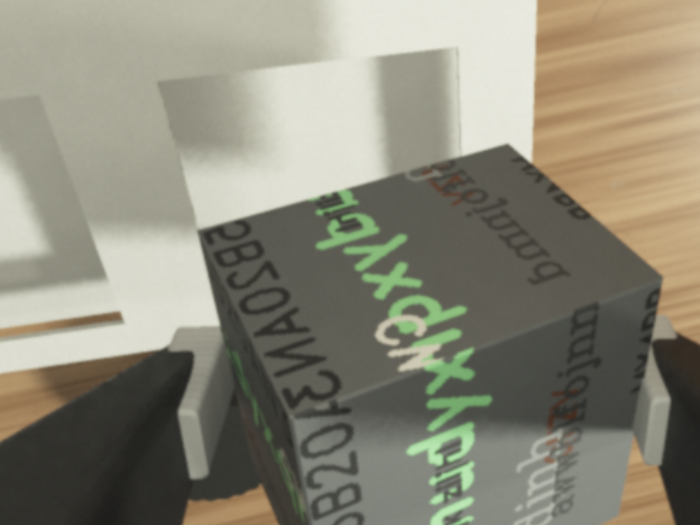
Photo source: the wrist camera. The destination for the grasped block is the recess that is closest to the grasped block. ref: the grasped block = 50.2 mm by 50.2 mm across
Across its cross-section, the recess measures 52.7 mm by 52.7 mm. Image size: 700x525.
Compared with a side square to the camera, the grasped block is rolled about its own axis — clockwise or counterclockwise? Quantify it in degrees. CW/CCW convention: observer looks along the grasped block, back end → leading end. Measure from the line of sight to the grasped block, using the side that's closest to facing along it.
clockwise, 21.9°
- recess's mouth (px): (329, 189)
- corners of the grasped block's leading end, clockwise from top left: (196, 228), (506, 141), (498, 365), (251, 461)
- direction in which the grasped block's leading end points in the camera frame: [-0.46, -0.54, 0.70]
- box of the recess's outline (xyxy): [156, 46, 465, 310]

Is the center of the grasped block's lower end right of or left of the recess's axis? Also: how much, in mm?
right, 4.4 mm
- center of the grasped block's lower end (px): (373, 309)
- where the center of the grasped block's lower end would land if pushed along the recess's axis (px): (354, 201)
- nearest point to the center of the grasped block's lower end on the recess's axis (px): (344, 296)

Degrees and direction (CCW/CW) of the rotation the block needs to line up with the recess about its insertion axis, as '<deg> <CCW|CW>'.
1.6 CCW

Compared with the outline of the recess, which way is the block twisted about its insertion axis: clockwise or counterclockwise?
It's twisted clockwise.

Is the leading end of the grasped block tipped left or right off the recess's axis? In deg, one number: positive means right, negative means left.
-16.9
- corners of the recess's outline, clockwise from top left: (156, 81), (458, 46), (465, 274), (219, 310)

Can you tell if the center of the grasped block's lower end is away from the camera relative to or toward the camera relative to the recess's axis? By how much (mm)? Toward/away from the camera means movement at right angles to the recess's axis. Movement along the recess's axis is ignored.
away, 3.7 mm
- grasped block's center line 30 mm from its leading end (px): (457, 430)
